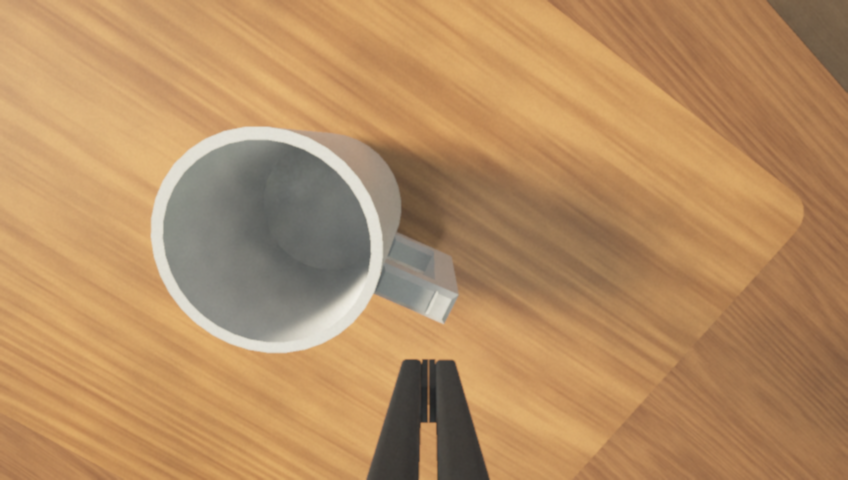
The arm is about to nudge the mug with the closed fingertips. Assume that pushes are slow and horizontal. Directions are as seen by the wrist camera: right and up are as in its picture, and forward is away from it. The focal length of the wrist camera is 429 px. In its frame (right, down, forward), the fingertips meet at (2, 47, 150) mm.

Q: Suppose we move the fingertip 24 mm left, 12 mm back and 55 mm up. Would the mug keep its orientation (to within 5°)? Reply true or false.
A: false

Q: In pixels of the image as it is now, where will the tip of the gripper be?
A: (354, 215)

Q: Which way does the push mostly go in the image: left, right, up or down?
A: up

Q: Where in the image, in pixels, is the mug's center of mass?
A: (324, 225)

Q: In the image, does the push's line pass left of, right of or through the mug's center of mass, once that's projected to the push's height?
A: Right of it
